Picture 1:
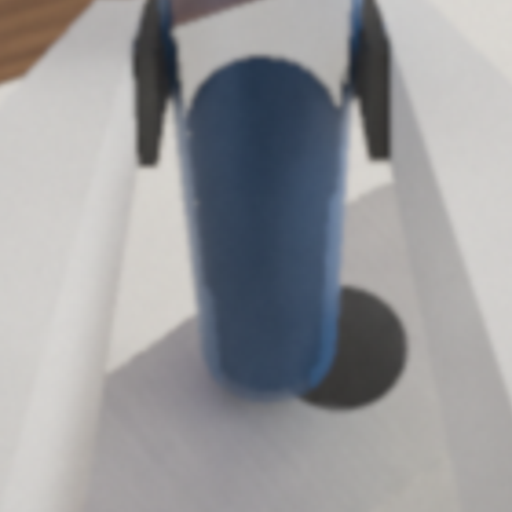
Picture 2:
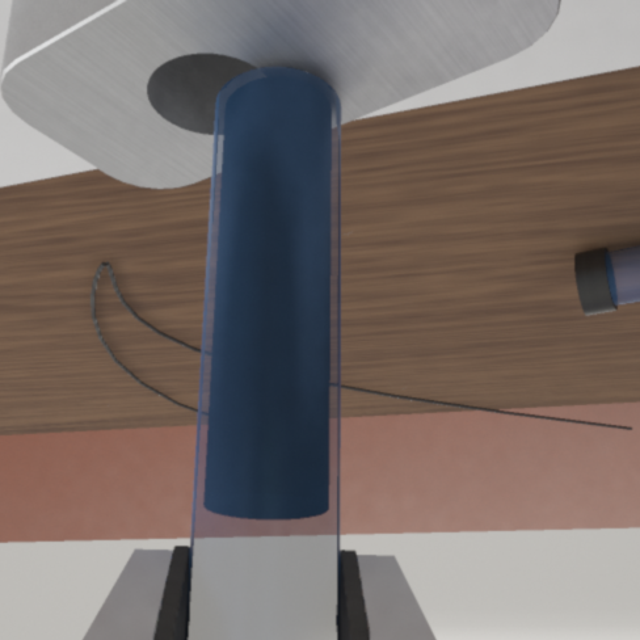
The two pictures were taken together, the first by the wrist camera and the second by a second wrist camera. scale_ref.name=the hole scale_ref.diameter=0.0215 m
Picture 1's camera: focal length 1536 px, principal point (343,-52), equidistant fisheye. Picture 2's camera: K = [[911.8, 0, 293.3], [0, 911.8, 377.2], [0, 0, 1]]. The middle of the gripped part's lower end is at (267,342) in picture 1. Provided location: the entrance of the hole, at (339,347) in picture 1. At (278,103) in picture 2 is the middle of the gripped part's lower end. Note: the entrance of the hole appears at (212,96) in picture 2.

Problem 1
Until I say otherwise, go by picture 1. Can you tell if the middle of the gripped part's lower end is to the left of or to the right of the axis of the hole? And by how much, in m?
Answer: left, 0.0111 m
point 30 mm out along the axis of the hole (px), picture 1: (346,265)
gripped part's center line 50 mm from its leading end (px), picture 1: (264,192)
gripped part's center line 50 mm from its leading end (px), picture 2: (270,385)
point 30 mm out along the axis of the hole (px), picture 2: (202,258)
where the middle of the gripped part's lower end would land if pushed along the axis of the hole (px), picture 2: (278,102)
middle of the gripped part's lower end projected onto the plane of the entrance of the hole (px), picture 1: (267,343)
